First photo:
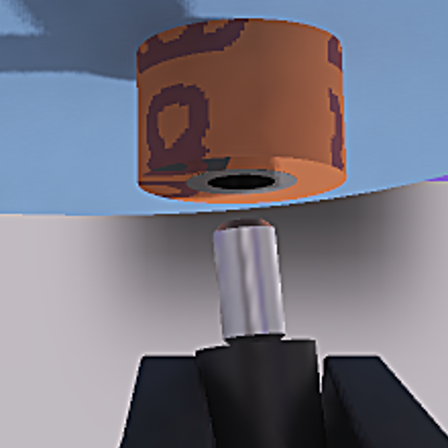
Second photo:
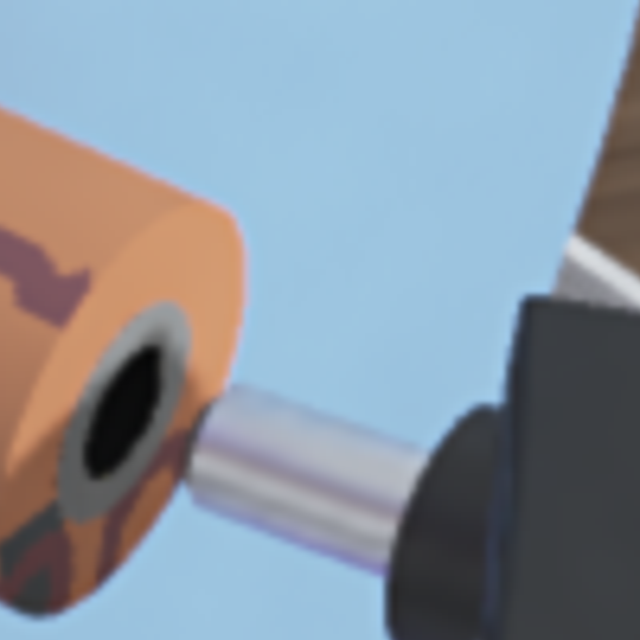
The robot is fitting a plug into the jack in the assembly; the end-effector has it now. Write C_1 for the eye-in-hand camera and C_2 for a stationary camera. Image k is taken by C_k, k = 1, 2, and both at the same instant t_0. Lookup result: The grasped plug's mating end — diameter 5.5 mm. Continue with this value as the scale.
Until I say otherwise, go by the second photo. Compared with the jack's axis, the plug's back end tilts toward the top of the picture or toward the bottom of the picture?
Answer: up
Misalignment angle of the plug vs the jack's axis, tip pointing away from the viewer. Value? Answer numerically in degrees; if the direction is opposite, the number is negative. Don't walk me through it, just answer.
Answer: 1
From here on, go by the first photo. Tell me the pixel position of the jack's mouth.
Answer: [241, 181]
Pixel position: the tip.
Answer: [242, 222]
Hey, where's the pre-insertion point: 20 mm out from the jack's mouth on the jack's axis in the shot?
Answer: [246, 408]
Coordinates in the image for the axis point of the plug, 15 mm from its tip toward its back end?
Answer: [259, 392]
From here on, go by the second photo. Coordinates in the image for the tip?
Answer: [205, 439]
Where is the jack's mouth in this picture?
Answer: [123, 412]
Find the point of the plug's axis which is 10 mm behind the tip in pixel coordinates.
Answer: [425, 520]
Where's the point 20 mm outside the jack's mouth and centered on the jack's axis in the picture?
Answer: [551, 616]
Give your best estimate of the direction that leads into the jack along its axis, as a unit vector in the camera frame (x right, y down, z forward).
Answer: [-0.81, -0.40, 0.44]
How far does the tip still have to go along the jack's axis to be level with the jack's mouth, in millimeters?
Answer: 3.6 mm
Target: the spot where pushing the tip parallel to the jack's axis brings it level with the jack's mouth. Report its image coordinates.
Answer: [131, 404]
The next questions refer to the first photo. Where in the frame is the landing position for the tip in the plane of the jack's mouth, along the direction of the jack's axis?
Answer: [241, 183]
